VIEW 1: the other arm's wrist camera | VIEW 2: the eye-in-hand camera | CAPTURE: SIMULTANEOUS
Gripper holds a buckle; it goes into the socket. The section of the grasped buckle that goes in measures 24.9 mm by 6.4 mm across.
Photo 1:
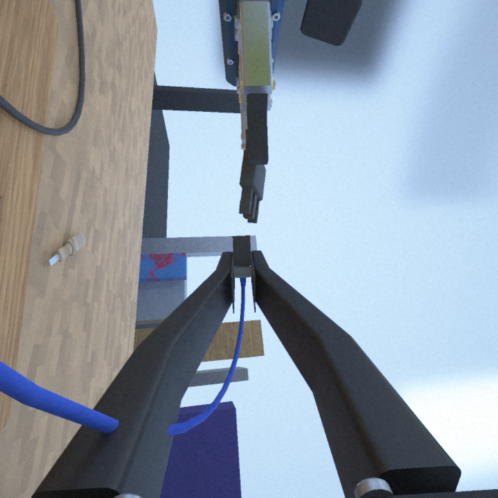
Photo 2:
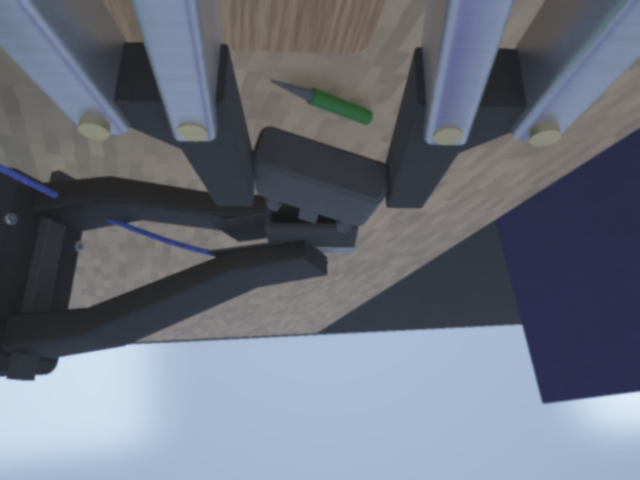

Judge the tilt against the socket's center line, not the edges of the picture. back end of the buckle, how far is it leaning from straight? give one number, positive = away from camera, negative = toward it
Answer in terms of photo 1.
+5°

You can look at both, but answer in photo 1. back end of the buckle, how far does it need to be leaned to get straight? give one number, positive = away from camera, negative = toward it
-5°

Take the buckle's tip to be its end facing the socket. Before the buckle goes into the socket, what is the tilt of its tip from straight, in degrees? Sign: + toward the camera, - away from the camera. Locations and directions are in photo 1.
+5°

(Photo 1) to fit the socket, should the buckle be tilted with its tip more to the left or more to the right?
right

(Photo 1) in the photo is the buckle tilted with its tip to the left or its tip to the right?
left

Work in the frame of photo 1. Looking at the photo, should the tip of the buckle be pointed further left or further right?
It should be pointed further right.

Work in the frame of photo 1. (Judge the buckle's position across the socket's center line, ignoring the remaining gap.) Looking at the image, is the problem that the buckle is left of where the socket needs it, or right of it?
It's right of it.

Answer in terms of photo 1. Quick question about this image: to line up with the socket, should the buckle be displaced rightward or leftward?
It should be displaced leftward.

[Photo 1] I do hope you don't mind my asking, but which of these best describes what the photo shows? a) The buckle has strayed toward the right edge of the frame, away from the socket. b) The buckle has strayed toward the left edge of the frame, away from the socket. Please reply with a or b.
a
